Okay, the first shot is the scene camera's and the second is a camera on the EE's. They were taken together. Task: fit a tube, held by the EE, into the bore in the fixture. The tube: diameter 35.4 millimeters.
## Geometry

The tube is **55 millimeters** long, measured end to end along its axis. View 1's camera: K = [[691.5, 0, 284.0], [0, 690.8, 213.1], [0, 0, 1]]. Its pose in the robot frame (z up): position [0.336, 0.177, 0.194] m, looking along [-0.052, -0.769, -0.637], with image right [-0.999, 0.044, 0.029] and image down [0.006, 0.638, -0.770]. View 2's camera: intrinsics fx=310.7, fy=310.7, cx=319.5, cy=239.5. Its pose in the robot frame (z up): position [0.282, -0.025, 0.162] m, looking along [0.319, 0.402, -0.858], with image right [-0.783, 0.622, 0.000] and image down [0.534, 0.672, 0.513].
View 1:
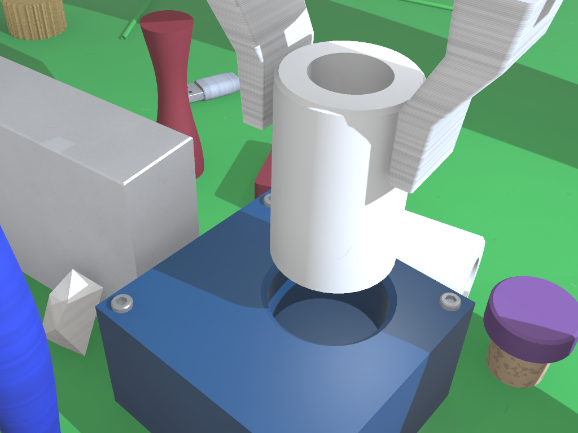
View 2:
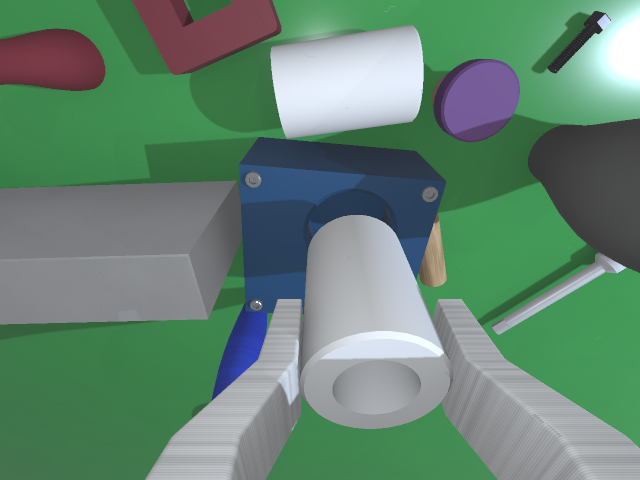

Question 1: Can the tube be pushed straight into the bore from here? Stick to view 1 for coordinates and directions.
Yes. It's lined up and straight, so slide it straight in.
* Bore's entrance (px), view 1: (328, 292)
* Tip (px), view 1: (332, 247)
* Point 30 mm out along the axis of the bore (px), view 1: (336, 215)
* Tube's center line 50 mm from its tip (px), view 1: (348, 90)
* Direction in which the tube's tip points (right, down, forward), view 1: [-0.03, 0.77, 0.64]
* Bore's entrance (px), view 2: (350, 232)
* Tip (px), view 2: (353, 256)
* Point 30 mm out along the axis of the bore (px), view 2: (357, 275)
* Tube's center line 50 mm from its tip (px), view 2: (373, 371)
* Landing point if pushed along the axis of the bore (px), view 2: (350, 233)
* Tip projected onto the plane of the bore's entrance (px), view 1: (328, 292)
